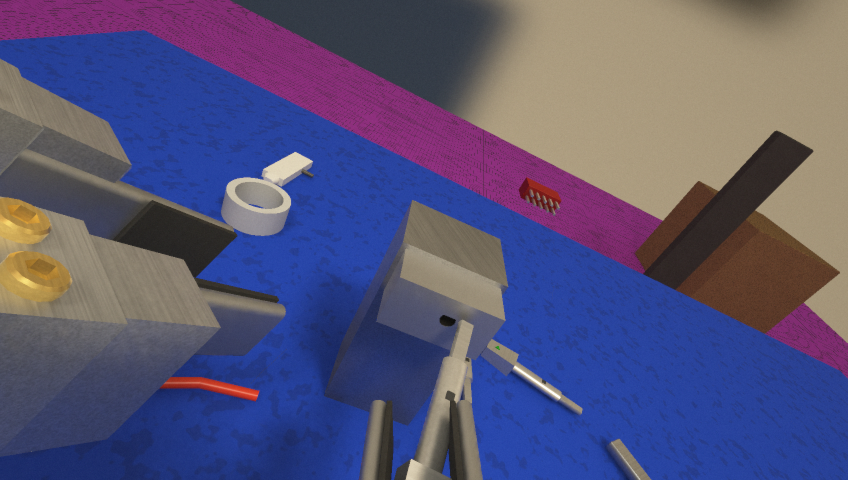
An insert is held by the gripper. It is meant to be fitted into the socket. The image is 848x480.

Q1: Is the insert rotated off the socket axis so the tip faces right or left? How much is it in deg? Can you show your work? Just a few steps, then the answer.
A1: Tip at (466, 324)
30 mm back along its center line: (439, 424)
If it were straight, that would be at (468, 415)
The difference has a component of 29.2 px left
At about 4.36 px/mm, that's 29.2 / 4.36 = 6.7 mm
Its tail end leans asin(6.7 / 30) = 13° that way, so its tip points right
=> 13° right

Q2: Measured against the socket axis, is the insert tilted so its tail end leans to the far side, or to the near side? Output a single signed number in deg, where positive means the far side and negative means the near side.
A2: 11
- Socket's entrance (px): (447, 320)
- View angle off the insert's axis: 53°
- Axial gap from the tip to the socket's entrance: 1.8 mm
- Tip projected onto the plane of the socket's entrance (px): (466, 320)
